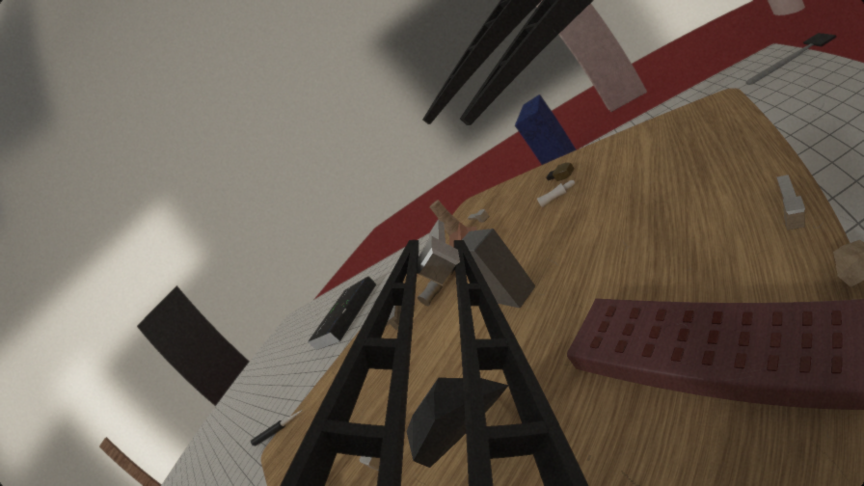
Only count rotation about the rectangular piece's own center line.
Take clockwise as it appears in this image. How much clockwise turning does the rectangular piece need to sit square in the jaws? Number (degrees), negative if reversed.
-30

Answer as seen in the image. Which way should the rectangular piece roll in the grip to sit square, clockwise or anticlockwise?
anticlockwise
